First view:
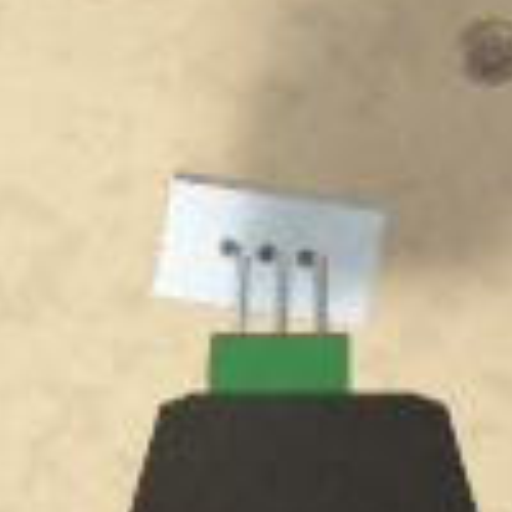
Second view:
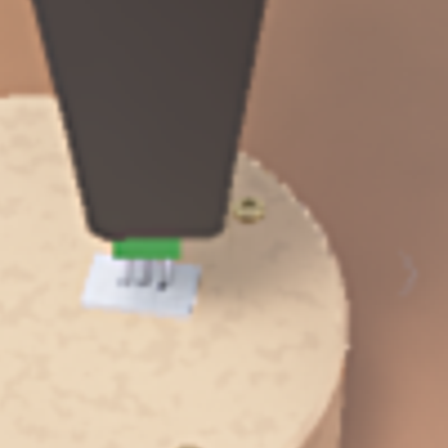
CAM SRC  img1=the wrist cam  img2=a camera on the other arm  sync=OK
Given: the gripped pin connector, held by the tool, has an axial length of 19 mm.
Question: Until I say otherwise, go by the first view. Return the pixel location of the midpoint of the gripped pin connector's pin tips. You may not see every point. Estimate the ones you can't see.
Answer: [280, 258]

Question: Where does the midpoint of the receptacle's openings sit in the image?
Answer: [268, 253]

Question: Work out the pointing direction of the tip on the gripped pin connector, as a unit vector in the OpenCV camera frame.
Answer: [0.00, -0.55, 0.84]

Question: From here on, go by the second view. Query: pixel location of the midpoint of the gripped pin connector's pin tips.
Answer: [148, 283]

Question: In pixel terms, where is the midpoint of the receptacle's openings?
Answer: [142, 283]

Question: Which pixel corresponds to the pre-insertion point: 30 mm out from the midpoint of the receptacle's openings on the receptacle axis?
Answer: [136, 98]

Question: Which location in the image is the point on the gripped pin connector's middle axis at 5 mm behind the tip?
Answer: [147, 260]

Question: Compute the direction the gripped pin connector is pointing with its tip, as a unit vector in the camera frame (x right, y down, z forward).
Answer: [0.01, 0.48, 0.88]

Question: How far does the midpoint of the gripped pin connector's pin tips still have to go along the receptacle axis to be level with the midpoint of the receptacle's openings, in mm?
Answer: 0.3 mm

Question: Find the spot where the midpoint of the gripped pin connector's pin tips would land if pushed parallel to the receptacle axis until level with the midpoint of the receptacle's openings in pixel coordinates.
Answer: [148, 284]

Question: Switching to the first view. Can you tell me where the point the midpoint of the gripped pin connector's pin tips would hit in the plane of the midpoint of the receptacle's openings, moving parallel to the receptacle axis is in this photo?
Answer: [281, 256]

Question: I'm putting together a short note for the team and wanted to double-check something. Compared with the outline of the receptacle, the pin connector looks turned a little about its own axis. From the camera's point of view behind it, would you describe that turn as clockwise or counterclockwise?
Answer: Counterclockwise

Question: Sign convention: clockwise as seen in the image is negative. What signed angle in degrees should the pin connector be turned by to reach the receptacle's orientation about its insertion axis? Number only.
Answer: -10

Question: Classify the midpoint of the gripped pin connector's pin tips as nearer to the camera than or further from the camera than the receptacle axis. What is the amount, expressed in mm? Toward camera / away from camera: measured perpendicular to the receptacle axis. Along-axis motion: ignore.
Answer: 0.2 mm further

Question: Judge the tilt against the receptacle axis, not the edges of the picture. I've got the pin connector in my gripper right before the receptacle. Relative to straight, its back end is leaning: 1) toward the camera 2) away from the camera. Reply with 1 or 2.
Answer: 2

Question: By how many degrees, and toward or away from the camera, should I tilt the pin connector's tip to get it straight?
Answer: 12 degrees, away from the camera.

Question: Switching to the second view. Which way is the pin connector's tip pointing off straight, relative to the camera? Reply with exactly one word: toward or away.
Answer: away

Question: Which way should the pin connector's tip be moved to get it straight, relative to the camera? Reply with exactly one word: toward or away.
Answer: toward
